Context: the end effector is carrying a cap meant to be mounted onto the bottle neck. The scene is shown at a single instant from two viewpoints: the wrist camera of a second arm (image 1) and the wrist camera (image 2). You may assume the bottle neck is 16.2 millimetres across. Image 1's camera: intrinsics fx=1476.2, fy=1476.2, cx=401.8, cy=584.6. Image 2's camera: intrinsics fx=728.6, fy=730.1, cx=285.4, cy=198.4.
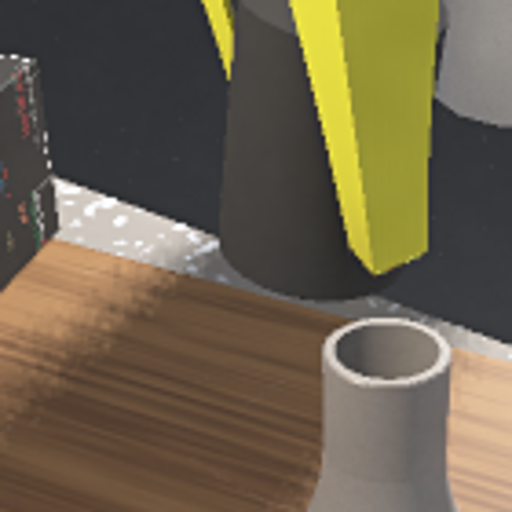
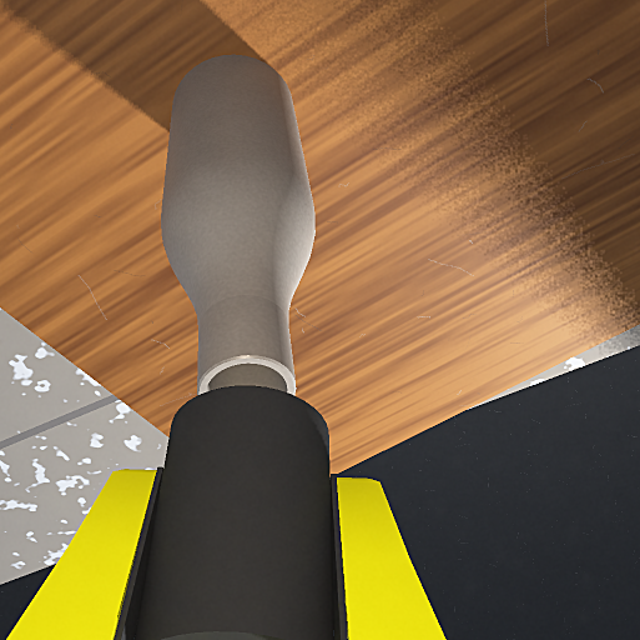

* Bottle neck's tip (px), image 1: (387, 350)
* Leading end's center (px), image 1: (312, 249)
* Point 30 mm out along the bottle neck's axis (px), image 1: (392, 118)
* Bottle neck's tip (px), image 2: (246, 392)
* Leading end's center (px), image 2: (250, 433)
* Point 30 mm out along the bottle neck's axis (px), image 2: (255, 572)
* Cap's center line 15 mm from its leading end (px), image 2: (242, 542)
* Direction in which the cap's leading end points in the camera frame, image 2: [0.02, -0.62, 0.78]
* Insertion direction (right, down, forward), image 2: [-0.08, -0.55, 0.83]
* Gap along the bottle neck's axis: 16.3 mm
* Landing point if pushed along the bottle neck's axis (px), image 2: (245, 347)
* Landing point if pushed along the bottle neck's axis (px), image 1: (314, 370)

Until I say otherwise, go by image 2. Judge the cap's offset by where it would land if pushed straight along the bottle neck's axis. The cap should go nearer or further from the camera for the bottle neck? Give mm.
Further, 10.1 mm.

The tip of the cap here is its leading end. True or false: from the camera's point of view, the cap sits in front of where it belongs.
True

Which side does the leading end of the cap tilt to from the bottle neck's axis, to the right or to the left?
Right

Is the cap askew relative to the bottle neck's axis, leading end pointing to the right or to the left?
Right

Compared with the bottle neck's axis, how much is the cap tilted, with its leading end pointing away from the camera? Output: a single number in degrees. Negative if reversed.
-5
